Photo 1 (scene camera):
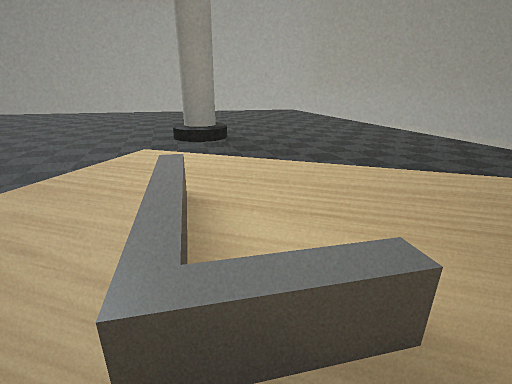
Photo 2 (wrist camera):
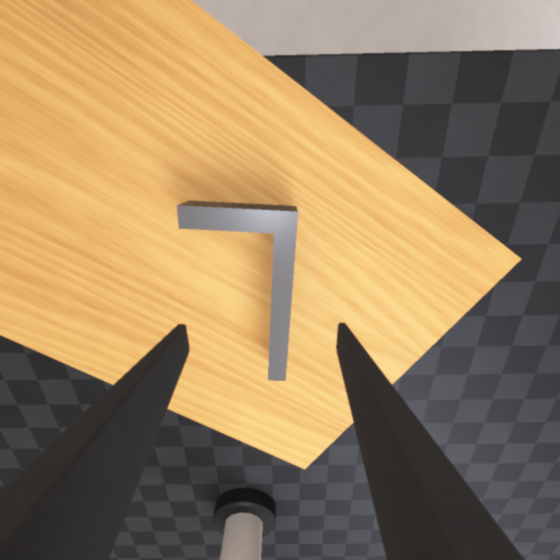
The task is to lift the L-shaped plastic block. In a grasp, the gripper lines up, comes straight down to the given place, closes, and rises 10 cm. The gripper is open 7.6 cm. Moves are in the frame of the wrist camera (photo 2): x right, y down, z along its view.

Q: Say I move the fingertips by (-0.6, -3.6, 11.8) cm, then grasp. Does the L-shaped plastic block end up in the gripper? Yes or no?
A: Yes
